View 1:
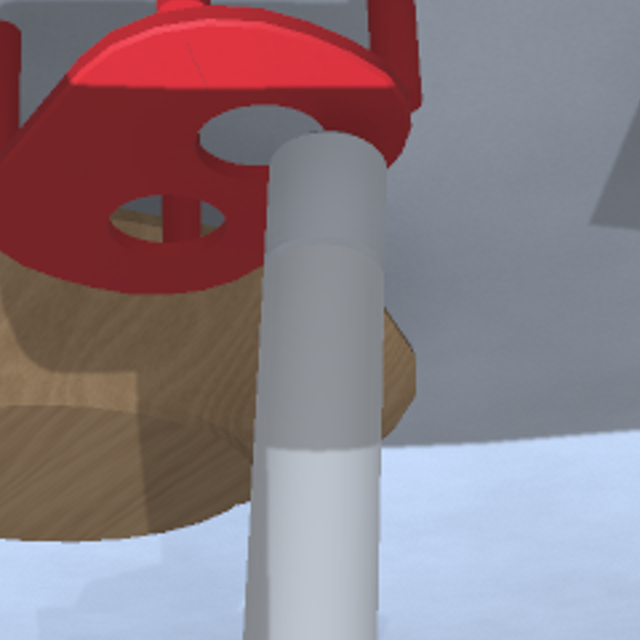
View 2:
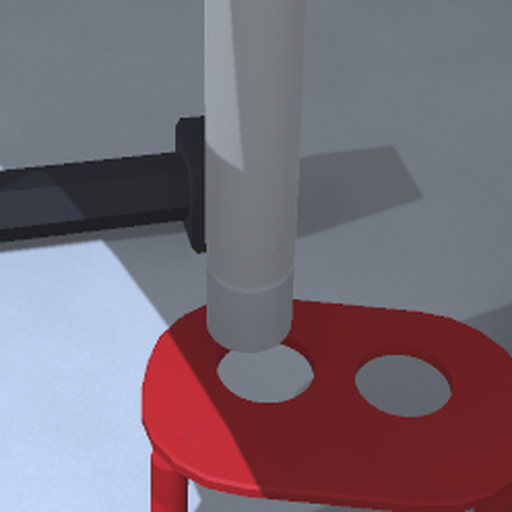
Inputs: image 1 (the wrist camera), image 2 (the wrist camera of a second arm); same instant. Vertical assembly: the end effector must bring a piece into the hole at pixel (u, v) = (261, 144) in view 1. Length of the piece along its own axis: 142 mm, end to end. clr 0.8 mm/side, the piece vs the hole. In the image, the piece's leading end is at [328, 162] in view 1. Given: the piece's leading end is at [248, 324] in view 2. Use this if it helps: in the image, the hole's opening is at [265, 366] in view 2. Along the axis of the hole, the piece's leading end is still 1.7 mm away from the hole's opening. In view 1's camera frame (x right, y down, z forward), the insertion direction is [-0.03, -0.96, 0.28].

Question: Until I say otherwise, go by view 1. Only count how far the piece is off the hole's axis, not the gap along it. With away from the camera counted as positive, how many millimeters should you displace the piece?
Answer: -1 mm

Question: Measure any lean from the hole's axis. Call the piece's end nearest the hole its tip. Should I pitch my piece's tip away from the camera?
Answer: No.

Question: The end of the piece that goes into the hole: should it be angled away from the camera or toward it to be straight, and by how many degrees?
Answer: Toward the camera, 5°

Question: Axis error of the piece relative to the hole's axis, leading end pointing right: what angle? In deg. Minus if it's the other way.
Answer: 4

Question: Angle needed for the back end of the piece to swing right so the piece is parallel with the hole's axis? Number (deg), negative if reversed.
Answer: 4

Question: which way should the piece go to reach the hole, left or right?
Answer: left

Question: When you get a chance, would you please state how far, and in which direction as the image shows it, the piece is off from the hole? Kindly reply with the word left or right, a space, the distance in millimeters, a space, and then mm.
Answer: right 7 mm
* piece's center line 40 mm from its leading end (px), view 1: [314, 514]
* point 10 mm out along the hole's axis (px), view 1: [264, 230]
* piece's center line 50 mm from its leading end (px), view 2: [255, 45]
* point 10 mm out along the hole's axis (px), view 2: [269, 312]
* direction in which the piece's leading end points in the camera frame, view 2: [-0.04, 0.80, 0.60]
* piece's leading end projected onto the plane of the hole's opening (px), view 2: [248, 333]
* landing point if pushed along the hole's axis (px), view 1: [327, 147]
